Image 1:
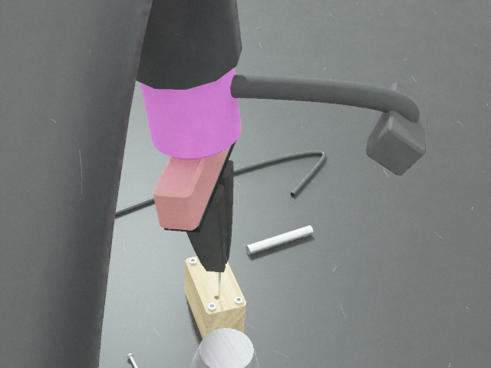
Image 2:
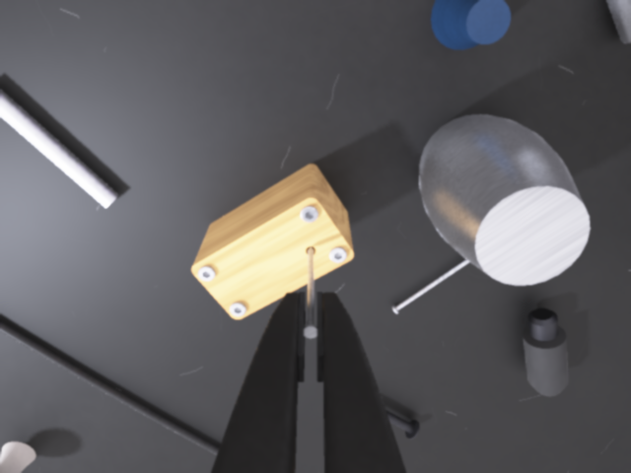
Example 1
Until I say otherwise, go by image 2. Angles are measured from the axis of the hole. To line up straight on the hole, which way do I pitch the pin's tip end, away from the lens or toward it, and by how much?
Away from the lens, 2°
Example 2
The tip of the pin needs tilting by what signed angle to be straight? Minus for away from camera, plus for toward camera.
-2°
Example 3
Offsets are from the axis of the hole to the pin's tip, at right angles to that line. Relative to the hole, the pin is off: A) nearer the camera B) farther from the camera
A
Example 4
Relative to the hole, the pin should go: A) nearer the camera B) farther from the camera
B
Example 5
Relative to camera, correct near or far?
Far
